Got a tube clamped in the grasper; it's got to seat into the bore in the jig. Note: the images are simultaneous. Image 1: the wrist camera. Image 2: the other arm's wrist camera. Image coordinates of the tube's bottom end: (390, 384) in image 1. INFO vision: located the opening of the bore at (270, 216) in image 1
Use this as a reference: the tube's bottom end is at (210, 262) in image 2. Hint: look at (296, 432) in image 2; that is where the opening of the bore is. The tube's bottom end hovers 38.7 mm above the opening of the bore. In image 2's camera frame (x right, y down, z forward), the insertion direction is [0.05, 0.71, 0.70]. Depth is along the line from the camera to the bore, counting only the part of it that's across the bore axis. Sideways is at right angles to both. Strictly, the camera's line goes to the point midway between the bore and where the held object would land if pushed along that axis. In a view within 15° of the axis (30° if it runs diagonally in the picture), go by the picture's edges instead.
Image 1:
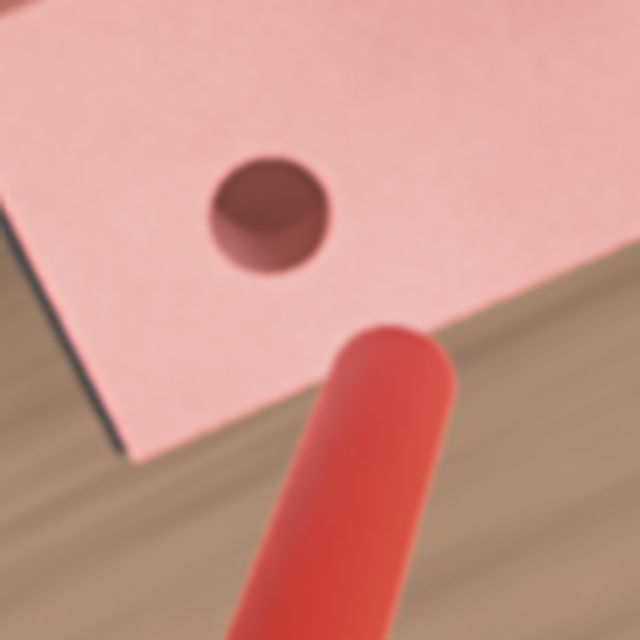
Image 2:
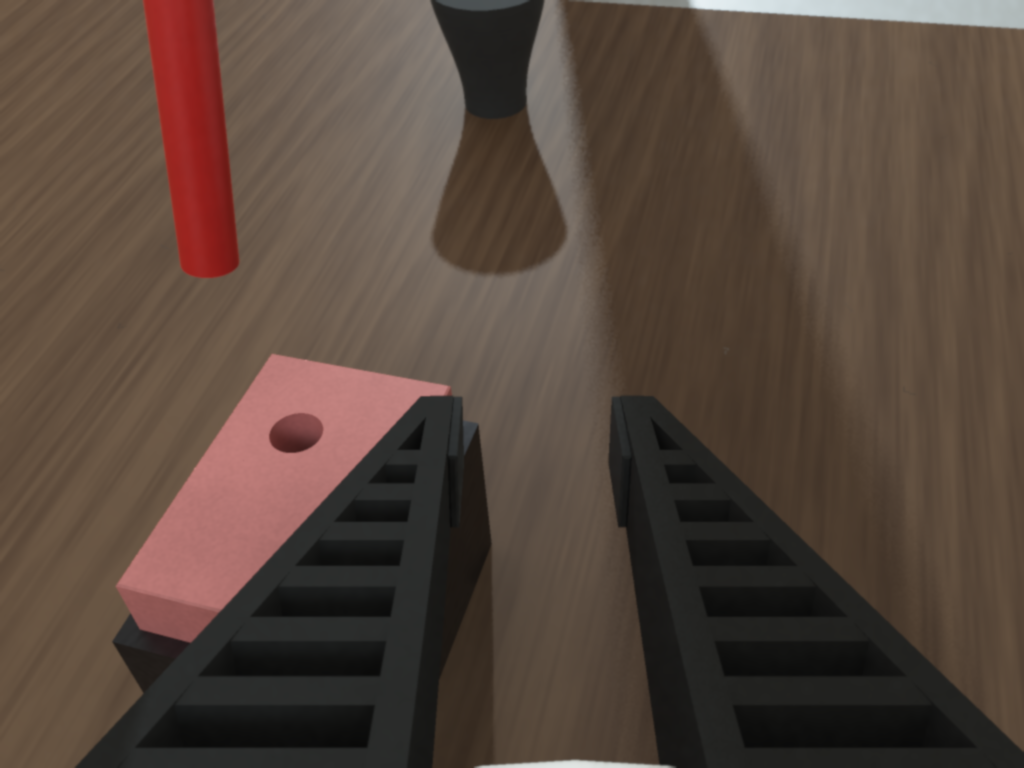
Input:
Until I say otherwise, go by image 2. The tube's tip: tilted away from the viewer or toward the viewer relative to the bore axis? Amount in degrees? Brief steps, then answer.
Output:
If it were straight, the tube would be seen about 55° from end-on
It's seen about 59° from end-on
Its rear end leans 59 - 55 = 4° away from the viewer, so its tip points toward the viewer
=> Toward, 4°
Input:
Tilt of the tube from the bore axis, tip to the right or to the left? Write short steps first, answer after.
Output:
Tip at (210, 262)
30 mm back along its center line: (182, 34)
If it were straight, that would be at (139, 46)
The difference has a component of 45.0 px to the right
At about 9.26 px/mm, that's 45.0 / 9.26 = 4.9 mm
Its rear end leans asin(4.9 / 30) = 9° that way, so its tip points to the left
=> Left
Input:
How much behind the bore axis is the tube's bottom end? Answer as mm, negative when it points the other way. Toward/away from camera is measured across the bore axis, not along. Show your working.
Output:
Image 2: tip at (210, 262), bore at (296, 432)
Image 1: tip at (390, 384), bore at (270, 216)
Let g be the gap along the axis, d the offset away from image 2's camera, and s the offset to the right in image 2
s ≈ -4.5 mm
In image 2 it looks 24.4 mm out along the axis: 0.7 g + 0.71 d + 0.01 s = 24.4
In image 1 it looks 5.9 mm across the axis (right is positive): -0.56 d - 0.83 s = 5.9
Solving: g = 38.8 mm, d = -3.9 mm
=> -3.9
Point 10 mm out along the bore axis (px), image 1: (275, 260)
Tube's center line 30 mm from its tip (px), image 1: (328, 572)
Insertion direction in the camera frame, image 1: [0.00, -0.42, 0.91]
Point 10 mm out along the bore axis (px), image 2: (283, 388)
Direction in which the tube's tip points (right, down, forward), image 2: [-0.08, 0.79, 0.61]
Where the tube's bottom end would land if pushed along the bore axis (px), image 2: (273, 457)
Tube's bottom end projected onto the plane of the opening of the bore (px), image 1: (352, 195)
